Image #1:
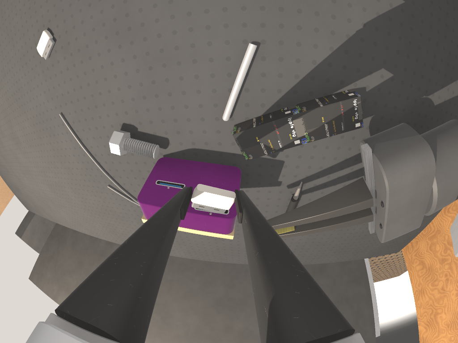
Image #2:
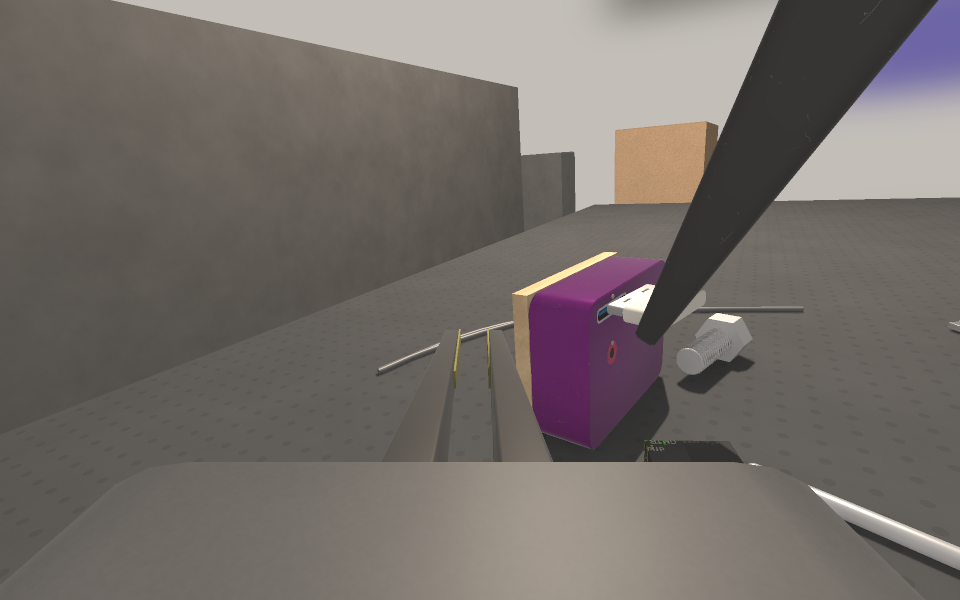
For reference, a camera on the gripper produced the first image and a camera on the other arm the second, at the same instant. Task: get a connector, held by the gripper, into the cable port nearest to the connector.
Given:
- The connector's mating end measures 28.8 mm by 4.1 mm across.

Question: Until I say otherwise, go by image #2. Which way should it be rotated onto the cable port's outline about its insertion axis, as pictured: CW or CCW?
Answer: CW
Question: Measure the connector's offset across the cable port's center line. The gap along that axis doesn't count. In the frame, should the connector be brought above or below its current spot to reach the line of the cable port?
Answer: Below
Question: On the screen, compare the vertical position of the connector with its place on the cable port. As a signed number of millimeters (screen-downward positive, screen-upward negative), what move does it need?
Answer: +4.7 mm
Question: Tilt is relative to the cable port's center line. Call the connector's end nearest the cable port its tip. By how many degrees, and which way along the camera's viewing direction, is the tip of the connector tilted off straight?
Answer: 15° away from the camera
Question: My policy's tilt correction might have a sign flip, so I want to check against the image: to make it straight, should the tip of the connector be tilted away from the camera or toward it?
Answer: The tip should be tilted toward the camera.
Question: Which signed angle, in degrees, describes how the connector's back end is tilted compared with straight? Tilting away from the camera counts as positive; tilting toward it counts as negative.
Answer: -15°
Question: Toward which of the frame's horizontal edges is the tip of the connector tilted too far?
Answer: Toward the top edge
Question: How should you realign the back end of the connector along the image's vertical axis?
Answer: Tilt it up
